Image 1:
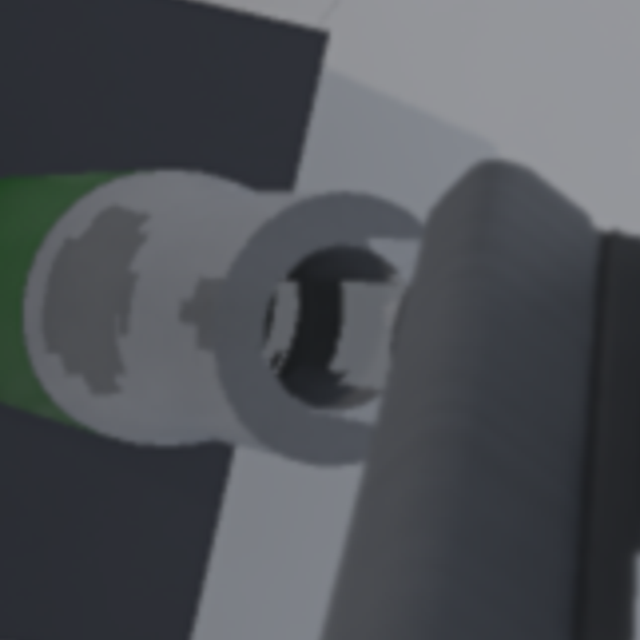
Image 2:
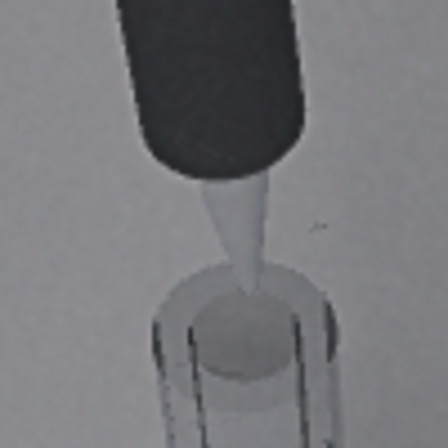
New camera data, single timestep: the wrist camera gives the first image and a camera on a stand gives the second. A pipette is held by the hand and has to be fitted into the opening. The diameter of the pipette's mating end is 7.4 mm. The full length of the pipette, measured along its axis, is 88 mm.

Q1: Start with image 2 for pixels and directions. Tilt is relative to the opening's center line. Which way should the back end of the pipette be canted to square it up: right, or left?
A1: It should be canted right.
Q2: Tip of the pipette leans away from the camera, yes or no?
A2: No
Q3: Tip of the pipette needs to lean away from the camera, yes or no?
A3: Yes
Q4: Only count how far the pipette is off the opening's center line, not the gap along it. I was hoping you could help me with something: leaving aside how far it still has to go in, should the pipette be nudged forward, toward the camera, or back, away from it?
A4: back
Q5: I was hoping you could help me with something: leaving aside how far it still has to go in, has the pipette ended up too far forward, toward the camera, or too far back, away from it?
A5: forward
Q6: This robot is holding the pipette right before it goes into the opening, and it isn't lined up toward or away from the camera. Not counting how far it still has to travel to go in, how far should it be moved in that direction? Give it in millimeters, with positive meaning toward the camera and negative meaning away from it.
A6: -1 mm
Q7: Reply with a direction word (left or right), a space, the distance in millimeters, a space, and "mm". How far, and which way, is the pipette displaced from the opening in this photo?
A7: right 1 mm
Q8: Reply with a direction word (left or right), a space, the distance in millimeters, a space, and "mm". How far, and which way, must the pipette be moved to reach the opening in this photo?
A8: left 1 mm
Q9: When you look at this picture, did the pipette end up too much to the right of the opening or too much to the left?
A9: right
